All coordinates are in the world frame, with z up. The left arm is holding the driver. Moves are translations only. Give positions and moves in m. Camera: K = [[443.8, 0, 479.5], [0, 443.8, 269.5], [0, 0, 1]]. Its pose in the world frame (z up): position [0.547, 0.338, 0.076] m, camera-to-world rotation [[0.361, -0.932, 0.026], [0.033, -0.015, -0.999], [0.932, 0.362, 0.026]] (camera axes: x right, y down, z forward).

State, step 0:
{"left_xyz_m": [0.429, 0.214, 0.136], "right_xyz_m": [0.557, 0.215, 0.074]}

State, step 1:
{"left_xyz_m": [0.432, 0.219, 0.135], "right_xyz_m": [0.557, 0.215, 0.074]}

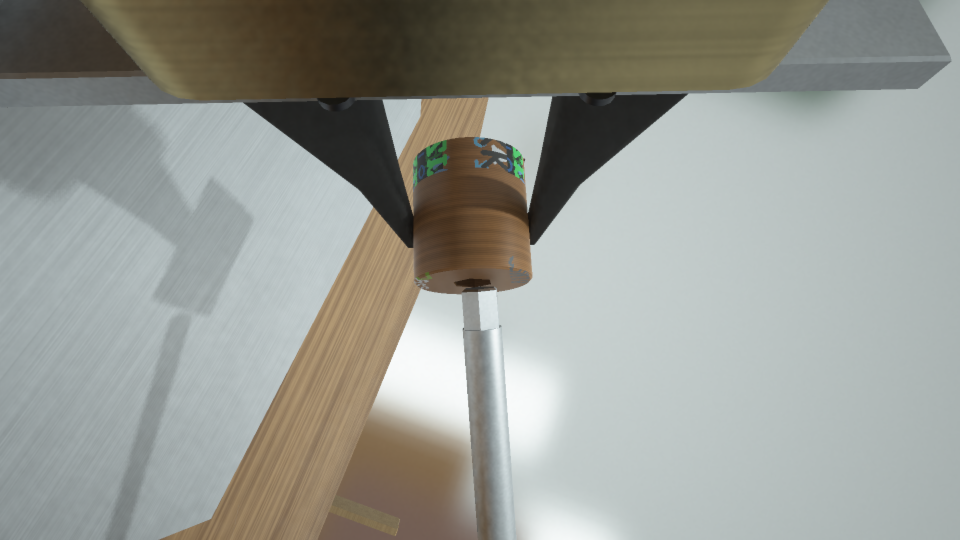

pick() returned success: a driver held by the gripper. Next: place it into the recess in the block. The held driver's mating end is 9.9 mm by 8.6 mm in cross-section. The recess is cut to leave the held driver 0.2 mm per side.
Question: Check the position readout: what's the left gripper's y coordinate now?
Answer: 0.219 m
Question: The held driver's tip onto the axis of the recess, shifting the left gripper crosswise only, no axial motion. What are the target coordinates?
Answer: [0.431, 0.219, 0.134]
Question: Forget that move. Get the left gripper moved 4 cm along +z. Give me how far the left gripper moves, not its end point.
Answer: [0.000, 0.000, 0.040]
